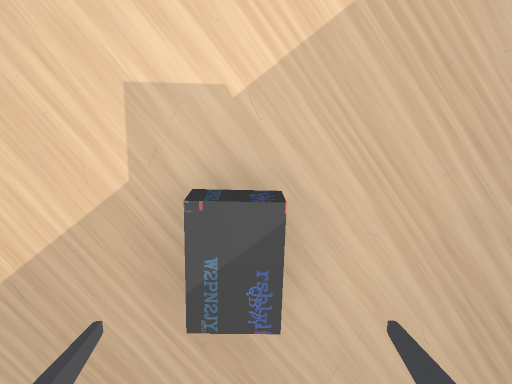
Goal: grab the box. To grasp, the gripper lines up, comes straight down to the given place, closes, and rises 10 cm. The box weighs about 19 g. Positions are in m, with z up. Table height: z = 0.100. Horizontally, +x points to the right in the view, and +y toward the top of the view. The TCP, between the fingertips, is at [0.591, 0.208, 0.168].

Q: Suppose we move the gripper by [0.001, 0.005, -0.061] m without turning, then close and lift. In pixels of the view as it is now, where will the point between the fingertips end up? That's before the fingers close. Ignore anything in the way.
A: [248, 245]

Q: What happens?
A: It's held firmly, and lifts cleanly.

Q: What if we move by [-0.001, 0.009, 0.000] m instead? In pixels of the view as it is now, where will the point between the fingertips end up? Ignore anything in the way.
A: [244, 303]

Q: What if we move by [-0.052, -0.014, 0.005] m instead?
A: [94, 373]
